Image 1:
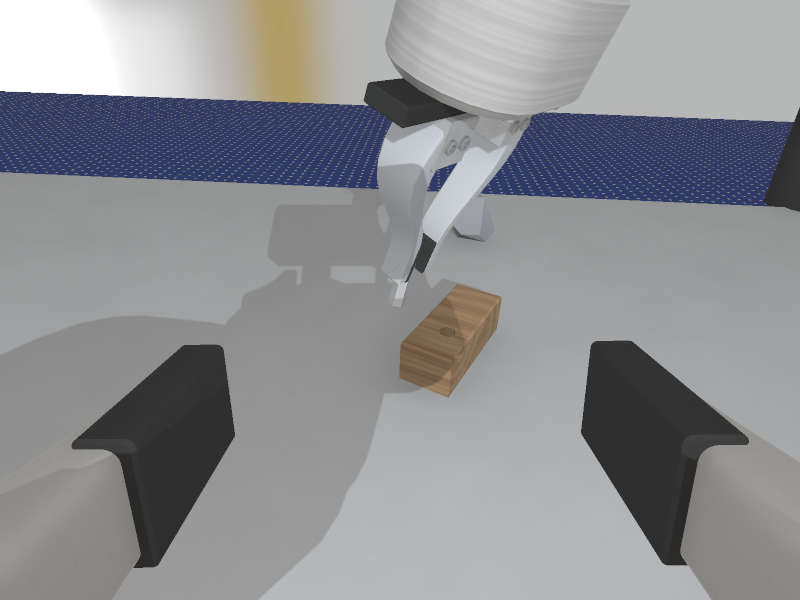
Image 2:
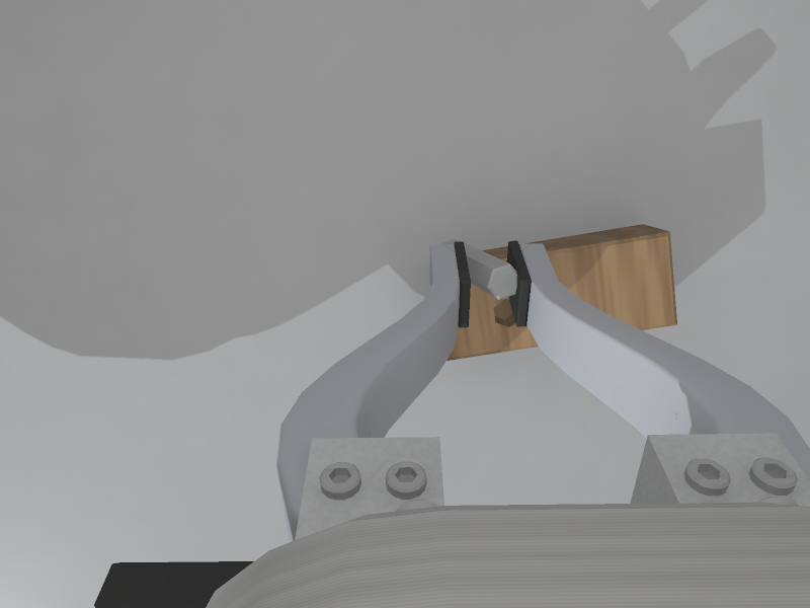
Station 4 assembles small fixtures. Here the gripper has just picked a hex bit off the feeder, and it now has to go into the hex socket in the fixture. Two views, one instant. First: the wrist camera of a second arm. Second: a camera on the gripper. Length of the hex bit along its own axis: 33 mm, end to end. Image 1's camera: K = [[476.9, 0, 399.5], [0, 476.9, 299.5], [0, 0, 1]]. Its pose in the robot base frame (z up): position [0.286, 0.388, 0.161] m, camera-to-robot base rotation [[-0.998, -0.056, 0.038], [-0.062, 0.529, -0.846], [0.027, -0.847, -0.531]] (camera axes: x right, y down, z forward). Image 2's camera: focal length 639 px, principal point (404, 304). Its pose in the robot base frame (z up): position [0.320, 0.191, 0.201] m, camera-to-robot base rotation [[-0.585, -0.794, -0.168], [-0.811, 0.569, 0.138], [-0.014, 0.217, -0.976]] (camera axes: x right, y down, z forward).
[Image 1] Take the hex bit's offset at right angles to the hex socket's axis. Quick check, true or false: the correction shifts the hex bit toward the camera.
False

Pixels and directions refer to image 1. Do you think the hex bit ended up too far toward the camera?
Yes
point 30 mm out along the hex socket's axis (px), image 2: (525, 342)
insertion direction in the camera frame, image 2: [0.01, -0.22, 0.98]
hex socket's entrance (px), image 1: (447, 331)
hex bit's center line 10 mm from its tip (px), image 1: (400, 285)
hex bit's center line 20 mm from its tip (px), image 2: (481, 269)
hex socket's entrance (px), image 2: (507, 313)
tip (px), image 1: (395, 304)
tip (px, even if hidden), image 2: (450, 253)
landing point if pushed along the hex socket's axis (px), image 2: (447, 245)
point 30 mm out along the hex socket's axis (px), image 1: (452, 279)
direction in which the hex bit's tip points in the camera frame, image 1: [-0.25, 0.91, 0.34]

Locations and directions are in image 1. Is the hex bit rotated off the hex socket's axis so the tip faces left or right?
left

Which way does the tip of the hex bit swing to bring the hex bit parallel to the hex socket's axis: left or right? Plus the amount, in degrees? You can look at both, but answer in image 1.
right, 12°
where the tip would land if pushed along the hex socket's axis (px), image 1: (394, 332)

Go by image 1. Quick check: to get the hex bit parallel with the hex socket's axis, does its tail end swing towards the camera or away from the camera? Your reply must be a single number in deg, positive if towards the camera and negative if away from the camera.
13

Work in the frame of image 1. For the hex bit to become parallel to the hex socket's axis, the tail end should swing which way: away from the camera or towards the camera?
towards
